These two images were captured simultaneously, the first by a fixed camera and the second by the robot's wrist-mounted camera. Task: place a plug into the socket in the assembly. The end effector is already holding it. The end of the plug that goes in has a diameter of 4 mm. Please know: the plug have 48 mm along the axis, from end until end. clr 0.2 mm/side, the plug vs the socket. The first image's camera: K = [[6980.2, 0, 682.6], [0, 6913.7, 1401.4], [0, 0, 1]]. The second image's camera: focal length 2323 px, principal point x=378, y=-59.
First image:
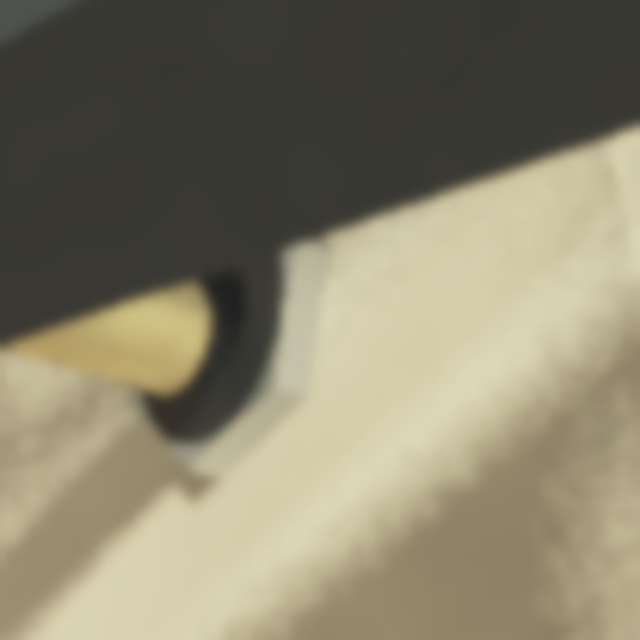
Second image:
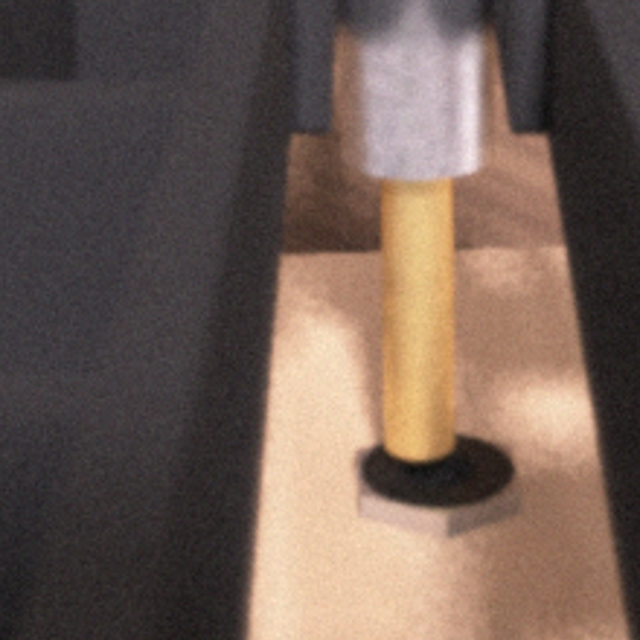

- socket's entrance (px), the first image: x=211, y=322
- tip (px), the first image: x=188, y=340
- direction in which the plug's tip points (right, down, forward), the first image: [0.79, 0.12, 0.60]
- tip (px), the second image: x=419, y=452
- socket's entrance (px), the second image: x=437, y=469
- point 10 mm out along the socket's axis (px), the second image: x=438, y=308
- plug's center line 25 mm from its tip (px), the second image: x=415, y=31
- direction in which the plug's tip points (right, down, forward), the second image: [0.01, 0.97, 0.25]
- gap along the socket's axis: 1 mm
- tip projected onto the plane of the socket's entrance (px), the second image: x=419, y=469
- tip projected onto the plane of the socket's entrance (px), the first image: x=213, y=347
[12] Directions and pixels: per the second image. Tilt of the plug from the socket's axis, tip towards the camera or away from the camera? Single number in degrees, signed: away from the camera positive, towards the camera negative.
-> -1
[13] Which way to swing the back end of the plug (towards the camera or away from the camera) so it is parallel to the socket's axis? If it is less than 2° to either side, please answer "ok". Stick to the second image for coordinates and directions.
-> ok
